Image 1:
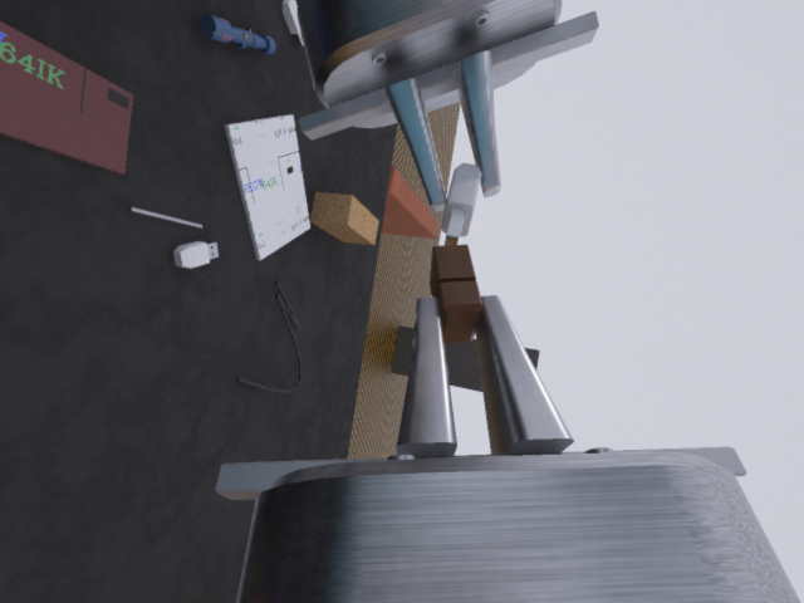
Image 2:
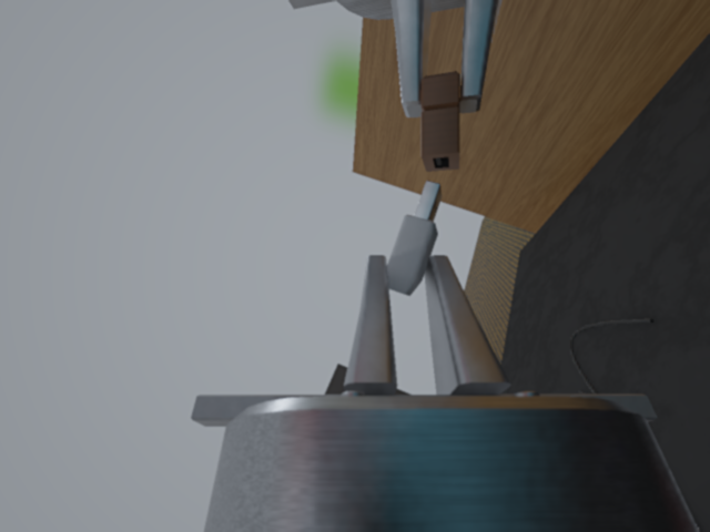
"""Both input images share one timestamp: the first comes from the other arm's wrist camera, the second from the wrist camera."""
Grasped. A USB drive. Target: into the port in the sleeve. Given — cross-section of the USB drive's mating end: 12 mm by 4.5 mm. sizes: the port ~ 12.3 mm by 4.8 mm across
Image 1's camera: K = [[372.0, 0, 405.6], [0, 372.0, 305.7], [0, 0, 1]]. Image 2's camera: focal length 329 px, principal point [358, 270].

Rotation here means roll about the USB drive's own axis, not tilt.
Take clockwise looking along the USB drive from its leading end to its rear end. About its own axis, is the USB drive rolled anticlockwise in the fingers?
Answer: No
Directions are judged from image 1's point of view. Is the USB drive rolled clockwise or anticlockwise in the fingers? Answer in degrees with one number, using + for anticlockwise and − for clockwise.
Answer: -18
